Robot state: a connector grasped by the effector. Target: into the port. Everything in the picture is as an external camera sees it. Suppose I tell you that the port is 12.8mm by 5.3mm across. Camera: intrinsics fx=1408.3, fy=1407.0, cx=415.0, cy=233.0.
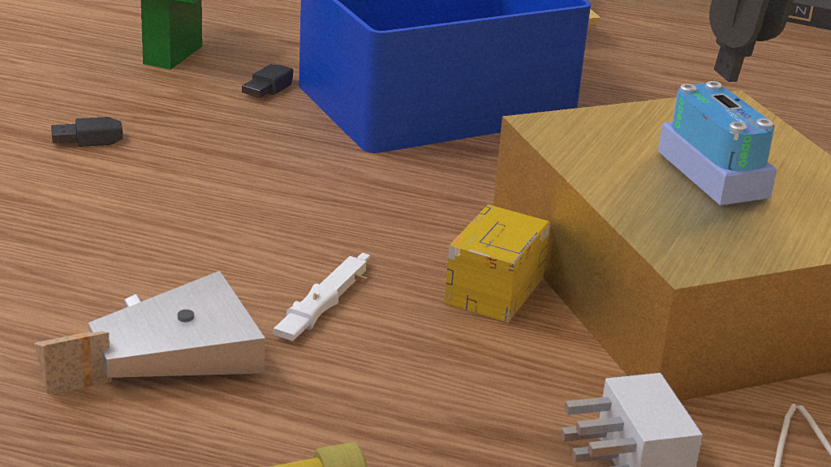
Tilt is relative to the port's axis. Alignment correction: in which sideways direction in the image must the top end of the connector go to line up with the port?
Left
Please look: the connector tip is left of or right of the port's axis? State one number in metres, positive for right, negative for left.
-0.0023
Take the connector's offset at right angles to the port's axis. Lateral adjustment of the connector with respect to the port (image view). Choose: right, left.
Right
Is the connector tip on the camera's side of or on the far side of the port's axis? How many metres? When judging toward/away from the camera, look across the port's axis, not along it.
Far side, 0.0025 m
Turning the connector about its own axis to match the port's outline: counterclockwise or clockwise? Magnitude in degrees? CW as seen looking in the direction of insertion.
0°
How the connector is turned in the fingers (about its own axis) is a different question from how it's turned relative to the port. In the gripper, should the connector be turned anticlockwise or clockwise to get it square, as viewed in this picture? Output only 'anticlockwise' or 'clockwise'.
anticlockwise
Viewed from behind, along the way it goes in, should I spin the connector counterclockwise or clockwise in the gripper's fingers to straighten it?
counterclockwise
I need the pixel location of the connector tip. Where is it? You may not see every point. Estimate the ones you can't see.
[725, 75]
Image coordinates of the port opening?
[726, 101]
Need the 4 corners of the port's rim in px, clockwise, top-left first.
[712, 95], [723, 94], [739, 107], [728, 108]
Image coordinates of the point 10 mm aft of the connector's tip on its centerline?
[731, 53]
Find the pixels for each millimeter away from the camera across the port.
0.9
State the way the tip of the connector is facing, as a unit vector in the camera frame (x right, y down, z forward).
[-0.16, 0.85, 0.51]
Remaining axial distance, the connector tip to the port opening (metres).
0.0102 m
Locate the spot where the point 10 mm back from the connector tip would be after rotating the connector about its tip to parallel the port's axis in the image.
[729, 53]
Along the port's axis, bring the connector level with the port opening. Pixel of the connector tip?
[720, 98]
